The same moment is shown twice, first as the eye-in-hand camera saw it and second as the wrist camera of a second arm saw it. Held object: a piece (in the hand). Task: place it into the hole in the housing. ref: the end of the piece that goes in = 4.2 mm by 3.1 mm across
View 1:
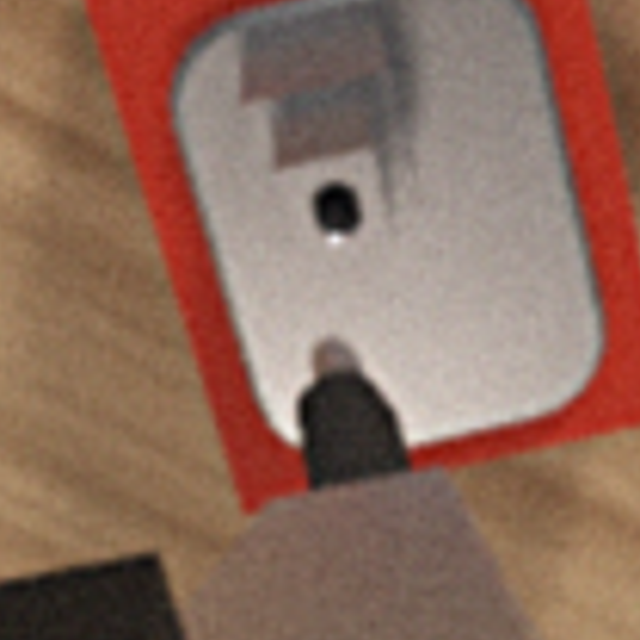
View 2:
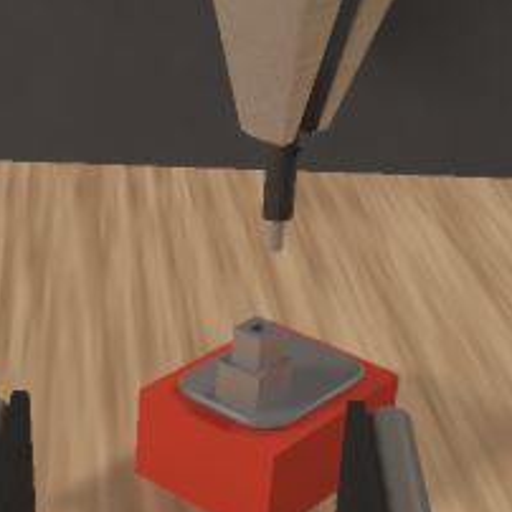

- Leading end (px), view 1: (335, 360)
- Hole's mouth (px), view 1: (336, 210)
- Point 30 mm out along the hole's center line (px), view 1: (355, 420)
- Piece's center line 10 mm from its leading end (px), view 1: (352, 438)
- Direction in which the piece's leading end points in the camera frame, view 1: [-0.09, -0.48, 0.87]
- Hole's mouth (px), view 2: (258, 327)
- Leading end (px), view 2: (275, 248)
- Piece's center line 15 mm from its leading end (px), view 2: (280, 182)
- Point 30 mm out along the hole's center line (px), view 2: (271, 202)
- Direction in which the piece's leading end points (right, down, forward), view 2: [-0.03, 0.92, 0.40]
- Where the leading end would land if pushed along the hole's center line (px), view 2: (267, 327)
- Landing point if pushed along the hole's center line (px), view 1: (325, 231)

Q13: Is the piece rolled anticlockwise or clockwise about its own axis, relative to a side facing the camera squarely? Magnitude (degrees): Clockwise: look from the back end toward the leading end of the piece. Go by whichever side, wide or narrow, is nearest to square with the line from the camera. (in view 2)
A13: Hard to tell from this view: somewhere between 29.0° clockwise and 31.0° anticlockwise. A closer look or another angle would help.

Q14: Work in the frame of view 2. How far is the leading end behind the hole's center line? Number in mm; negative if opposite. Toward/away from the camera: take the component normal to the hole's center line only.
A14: 0.5

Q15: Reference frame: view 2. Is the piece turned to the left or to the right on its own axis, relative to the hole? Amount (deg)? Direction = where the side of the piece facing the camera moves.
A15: Can't tell exactly from this view: somewhere between 12.0° right and 40.0° right. A closer look or another angle would help.

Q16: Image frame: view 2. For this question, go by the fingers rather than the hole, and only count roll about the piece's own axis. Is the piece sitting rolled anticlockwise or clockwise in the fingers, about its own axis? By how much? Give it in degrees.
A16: Unclear from this view: probably between 5.0° clockwise and 23.0° anticlockwise. I'd look again from closer, or from another side.

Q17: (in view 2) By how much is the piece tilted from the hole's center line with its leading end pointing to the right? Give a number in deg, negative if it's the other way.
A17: 2.1

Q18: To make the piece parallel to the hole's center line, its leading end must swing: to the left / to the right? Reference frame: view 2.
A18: Left

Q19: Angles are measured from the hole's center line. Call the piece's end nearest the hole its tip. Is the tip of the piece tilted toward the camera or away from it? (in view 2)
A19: toward

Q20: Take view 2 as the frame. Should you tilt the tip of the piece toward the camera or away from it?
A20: away

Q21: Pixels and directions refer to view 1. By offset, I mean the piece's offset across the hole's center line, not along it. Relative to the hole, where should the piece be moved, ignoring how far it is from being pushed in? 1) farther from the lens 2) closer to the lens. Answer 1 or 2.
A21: 2

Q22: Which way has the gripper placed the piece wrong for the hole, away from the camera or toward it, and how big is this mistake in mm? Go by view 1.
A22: Away from the camera, 1.7 mm.

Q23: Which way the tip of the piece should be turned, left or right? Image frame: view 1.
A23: It should be turned to the right.

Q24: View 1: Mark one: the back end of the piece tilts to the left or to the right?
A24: right
